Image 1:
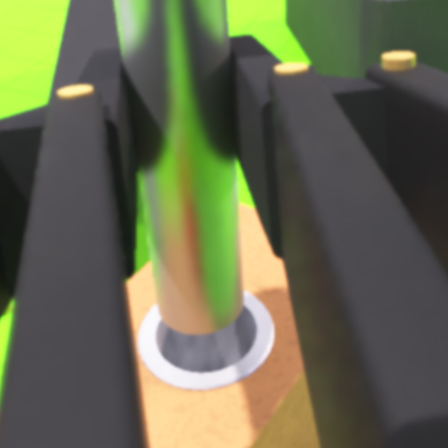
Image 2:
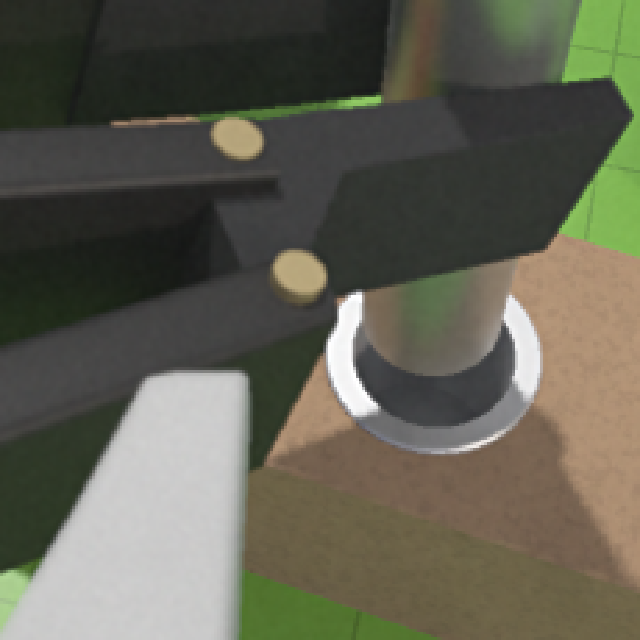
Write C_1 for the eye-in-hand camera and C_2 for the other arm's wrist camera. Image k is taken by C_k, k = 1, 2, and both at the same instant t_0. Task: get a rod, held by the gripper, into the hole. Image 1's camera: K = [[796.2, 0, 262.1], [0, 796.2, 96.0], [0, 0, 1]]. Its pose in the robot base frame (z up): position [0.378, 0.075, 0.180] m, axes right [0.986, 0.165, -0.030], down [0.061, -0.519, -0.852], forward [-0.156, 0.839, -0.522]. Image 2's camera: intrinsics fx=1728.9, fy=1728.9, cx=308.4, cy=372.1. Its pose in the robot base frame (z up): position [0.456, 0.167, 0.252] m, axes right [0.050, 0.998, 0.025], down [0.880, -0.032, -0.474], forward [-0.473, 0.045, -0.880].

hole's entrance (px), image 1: (206, 331)
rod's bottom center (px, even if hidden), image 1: (201, 306)
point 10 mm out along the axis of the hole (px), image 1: (203, 299)
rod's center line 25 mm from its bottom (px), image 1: (192, 217)
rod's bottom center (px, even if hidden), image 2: (430, 320)
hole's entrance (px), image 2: (434, 353)
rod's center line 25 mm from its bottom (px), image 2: (447, 217)
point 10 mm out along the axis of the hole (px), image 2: (440, 317)
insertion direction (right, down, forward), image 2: [-0.02, 0.47, 0.88]
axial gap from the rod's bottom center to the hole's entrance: 9.1 mm
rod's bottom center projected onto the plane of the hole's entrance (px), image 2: (424, 353)
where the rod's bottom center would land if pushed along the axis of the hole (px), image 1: (204, 335)
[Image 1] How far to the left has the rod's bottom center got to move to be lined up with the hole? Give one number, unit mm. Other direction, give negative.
-0.5
